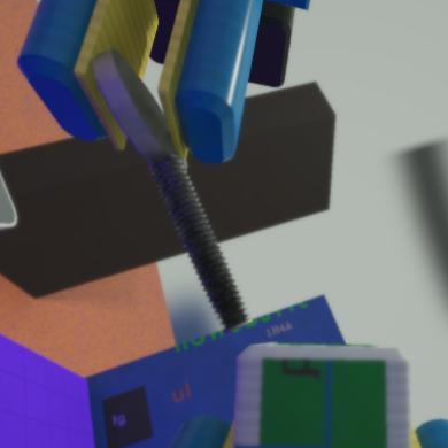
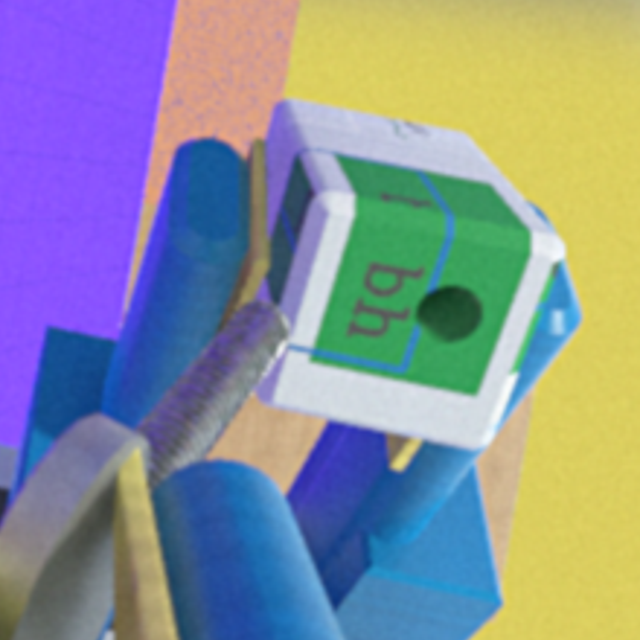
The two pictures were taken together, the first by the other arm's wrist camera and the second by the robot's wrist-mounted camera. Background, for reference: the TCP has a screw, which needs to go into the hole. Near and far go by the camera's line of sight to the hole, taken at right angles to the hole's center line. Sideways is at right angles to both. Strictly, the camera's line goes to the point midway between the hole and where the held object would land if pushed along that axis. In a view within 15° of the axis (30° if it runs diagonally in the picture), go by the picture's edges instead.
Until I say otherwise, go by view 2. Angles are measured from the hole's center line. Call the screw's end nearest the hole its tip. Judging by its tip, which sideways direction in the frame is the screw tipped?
Right

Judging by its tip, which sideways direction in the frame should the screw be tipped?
Left

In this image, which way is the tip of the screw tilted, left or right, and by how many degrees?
Right, 24 degrees

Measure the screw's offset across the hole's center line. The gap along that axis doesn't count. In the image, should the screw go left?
No

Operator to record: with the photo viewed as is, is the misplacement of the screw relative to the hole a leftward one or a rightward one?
Leftward
